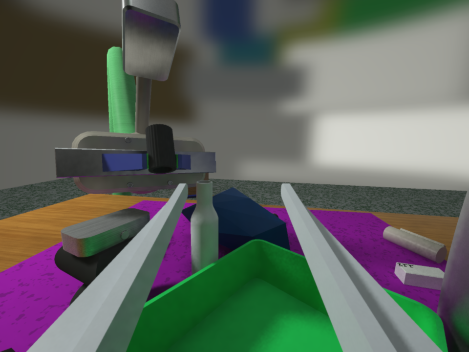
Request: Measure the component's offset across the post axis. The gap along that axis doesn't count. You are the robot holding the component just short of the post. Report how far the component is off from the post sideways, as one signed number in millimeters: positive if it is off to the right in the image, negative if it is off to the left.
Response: -28.0 mm

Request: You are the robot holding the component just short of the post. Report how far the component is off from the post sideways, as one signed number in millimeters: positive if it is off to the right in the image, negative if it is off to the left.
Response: -28.0 mm

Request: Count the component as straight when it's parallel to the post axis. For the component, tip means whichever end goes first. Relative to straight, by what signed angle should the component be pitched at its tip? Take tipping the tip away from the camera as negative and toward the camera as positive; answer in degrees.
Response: -25°

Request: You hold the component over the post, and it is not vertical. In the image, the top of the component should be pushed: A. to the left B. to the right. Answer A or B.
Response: B
